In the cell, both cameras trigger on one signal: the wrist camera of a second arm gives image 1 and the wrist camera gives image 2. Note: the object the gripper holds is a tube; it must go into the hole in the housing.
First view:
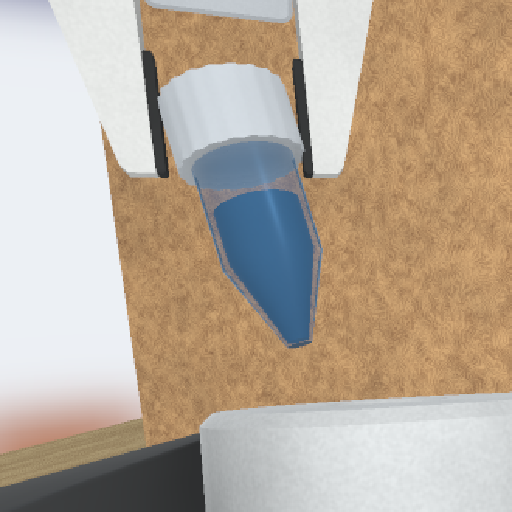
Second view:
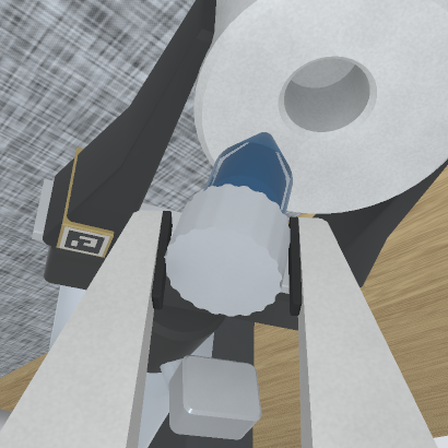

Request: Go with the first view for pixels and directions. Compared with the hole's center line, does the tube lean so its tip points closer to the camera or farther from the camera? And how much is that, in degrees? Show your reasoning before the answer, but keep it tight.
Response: If it were straight, the tube would be seen about 93° from end-on
It's seen about 100° from end-on
Its tail end leans 100 - 93 = 7° farther from the camera, so its tip points closer to the camera
So: 7 degrees closer

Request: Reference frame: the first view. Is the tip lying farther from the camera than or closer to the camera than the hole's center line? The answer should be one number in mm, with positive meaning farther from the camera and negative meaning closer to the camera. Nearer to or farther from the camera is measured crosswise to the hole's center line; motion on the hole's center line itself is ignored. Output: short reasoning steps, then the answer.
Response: The first view: tip at (299, 344), hole at (387, 401)
The second view: tip at (264, 140), hole at (327, 101)
Let g be the gap along the axis, d the offset away from the first view's camera, and s the offset to the right in the first view
s ≈ -15.2 mm
In the first view it looks 11.2 mm out along the axis: 1.0 g + 0.02 d = 11.2
In the second view it looks 5.5 mm out along the axis: 0.6 g - 0.74 d + 0.31 s = 5.5
Solving: g = 11.3 mm, d = -4.6 mm
So: -4.6

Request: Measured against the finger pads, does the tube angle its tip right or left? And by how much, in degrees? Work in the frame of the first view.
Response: 10 degrees right

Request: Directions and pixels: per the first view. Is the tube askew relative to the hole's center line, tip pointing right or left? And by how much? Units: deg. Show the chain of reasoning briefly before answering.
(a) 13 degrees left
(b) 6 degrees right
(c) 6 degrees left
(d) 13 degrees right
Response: Tip at (299, 344)
30 mm back along its center line: (250, 187)
If it were straight, that would be at (288, 177)
The difference has a component of 39.5 px left
At about 5.85 px/mm, that's 39.5 / 5.85 = 6.8 mm
Its tail end leans asin(6.8 / 30) = 13° that way, so its tip points right
So: d
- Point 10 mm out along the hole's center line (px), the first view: (384, 349)
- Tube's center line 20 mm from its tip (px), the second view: (249, 189)
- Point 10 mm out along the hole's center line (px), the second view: (331, 127)
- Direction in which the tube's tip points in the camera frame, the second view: [0.21, -0.70, 0.68]
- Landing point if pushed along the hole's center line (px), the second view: (262, 110)
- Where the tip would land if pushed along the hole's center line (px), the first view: (304, 406)

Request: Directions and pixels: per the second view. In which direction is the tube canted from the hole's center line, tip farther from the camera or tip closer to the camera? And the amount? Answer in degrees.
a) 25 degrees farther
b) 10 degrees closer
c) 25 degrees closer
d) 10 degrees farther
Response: d

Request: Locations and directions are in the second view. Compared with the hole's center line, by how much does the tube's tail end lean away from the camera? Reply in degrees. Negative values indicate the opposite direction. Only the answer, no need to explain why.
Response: -10
